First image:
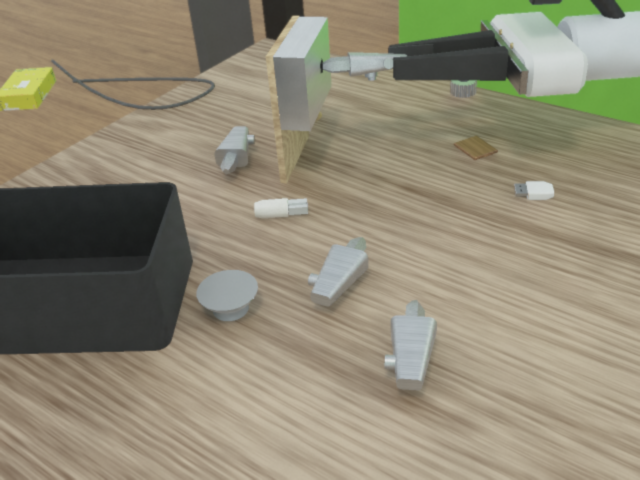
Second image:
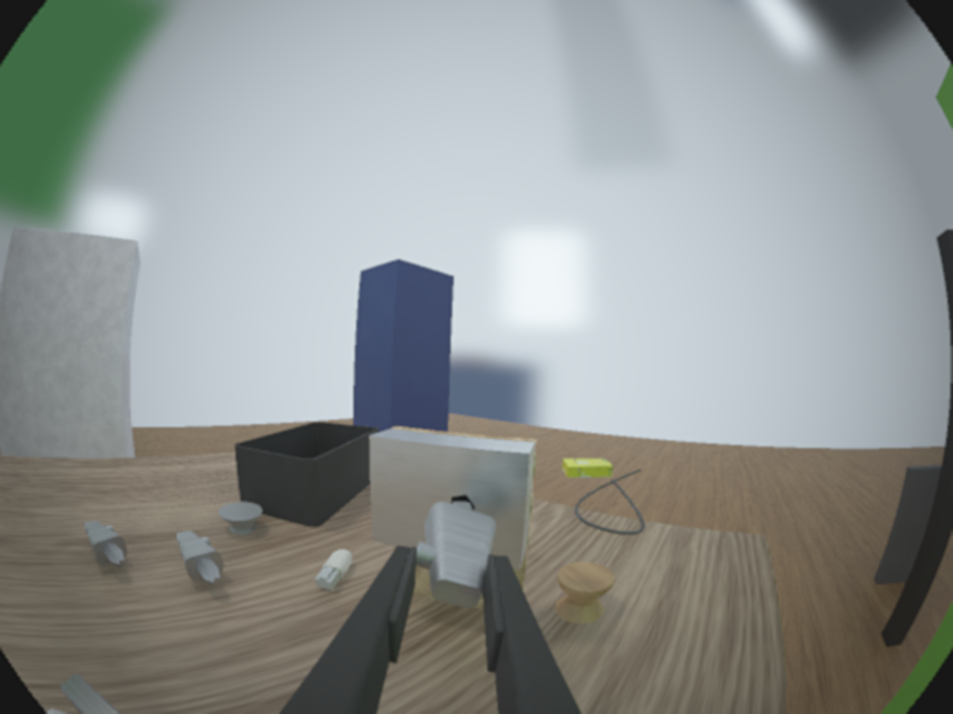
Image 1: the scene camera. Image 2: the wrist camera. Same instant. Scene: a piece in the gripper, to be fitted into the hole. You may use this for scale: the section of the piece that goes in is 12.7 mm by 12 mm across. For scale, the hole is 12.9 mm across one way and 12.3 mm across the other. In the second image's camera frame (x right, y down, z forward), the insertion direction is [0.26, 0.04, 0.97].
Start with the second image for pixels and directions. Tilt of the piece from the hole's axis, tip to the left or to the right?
Left

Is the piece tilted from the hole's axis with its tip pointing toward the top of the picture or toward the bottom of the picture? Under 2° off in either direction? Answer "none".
none

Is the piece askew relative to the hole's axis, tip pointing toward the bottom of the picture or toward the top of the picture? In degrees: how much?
Up, 1°

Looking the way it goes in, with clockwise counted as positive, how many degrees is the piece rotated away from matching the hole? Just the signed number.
+18
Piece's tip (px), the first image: [322, 66]
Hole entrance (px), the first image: [321, 66]
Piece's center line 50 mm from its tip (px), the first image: [383, 61]
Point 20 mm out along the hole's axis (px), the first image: [345, 67]
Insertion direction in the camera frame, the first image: [-0.97, -0.08, 0.21]
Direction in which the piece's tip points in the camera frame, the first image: [-1.00, 0.08, -0.02]
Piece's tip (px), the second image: [461, 506]
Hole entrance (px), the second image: [461, 505]
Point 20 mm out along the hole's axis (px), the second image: [447, 522]
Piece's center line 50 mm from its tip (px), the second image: [458, 562]
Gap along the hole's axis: 1.0 mm
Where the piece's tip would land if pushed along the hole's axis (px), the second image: [461, 505]
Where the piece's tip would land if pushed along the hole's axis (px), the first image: [321, 66]
